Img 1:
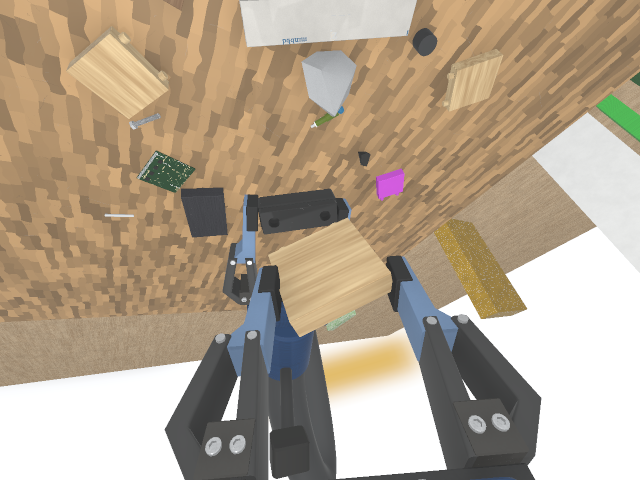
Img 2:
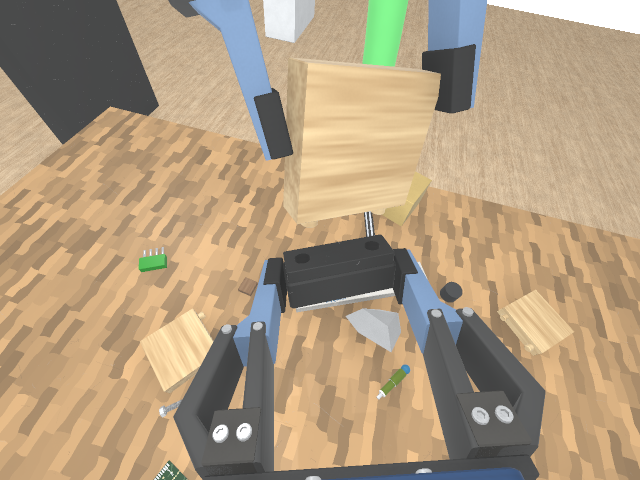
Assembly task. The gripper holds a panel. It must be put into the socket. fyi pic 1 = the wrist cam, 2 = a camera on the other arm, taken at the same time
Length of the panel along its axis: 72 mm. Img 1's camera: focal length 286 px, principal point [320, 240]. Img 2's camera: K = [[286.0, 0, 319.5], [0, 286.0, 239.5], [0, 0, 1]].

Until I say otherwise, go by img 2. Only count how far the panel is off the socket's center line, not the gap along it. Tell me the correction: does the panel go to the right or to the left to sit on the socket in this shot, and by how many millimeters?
To the left, 4.7 millimeters
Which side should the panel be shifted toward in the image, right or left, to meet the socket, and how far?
Left, 4.7 mm
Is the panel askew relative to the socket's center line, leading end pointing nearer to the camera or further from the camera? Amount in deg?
further, 1 degree
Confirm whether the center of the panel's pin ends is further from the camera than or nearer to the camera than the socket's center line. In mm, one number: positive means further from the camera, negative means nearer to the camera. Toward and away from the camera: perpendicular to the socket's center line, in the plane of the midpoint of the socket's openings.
-2.8
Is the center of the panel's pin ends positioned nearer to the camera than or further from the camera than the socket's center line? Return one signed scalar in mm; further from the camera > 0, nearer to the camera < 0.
-2.8
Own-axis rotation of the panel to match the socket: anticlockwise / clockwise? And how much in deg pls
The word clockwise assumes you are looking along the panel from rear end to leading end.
clockwise, 15 degrees
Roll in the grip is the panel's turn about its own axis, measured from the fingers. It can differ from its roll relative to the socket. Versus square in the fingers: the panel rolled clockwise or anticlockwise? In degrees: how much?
anticlockwise, 14 degrees
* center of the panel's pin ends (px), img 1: [308, 238]
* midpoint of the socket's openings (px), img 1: [299, 219]
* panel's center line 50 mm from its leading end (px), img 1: [331, 281]
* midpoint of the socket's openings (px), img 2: [337, 251]
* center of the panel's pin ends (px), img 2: [344, 217]
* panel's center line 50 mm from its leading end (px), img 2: [361, 122]
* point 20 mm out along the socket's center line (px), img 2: [336, 223]
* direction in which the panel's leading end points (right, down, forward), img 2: [-0.10, 0.81, 0.58]
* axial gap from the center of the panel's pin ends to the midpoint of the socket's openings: 25.7 mm
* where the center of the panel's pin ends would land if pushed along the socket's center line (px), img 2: [345, 254]
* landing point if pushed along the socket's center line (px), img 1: [304, 222]
